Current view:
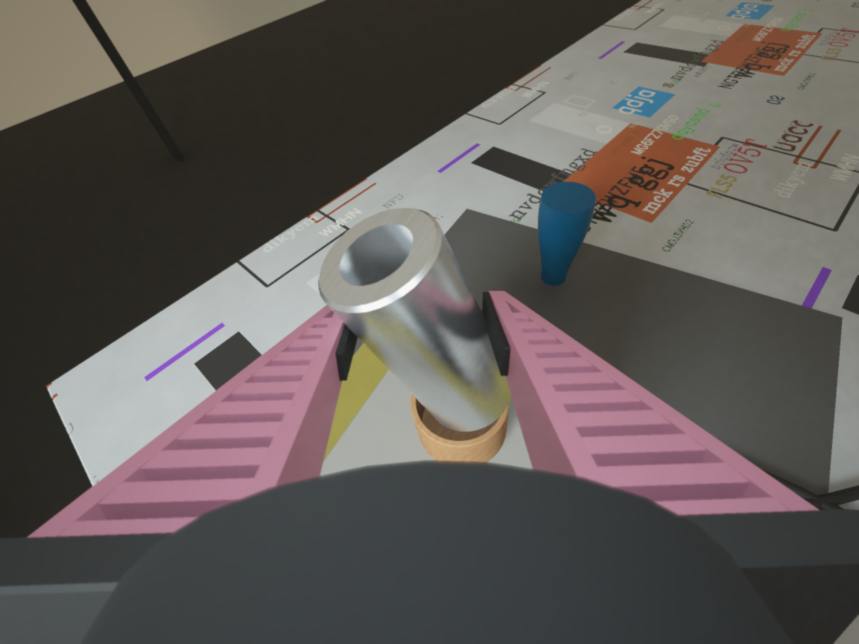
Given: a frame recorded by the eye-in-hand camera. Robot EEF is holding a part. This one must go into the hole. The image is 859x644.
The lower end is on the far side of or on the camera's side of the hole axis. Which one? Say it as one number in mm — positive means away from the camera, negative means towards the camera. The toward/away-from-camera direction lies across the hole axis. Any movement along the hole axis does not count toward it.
0.7
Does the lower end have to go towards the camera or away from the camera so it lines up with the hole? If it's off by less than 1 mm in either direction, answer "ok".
ok
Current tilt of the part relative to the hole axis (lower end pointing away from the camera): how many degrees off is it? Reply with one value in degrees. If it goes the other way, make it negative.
0
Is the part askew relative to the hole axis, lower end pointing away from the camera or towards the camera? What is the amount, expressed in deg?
0 degrees
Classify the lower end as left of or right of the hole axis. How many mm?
right, 3.8 mm
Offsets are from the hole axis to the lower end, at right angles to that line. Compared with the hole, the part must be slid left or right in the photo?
Left
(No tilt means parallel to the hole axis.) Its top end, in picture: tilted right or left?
left
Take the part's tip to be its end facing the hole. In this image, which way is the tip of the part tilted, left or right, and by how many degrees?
Right, 16 degrees
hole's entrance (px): [459, 398]
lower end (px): [469, 388]
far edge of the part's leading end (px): [465, 350]
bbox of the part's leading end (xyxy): [427, 349, 513, 431]
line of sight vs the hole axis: 27 degrees
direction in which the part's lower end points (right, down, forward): [0.38, 0.56, 0.74]
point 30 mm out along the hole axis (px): [453, 352]
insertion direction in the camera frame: [0.11, 0.61, 0.78]
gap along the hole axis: 5.9 mm
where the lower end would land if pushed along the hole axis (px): [469, 396]
